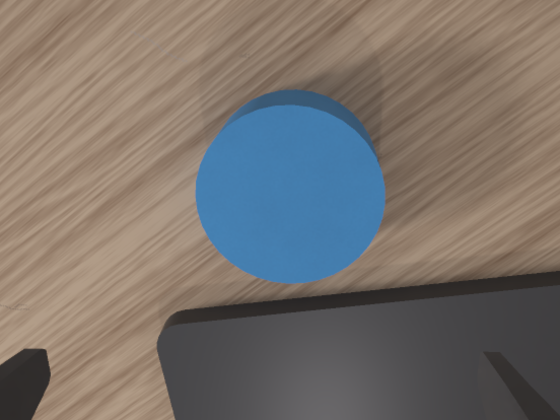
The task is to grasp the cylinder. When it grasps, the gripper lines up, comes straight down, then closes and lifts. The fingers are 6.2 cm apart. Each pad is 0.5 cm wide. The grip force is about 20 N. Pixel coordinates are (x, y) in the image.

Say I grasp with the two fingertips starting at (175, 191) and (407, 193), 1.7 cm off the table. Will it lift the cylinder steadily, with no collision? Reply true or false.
true
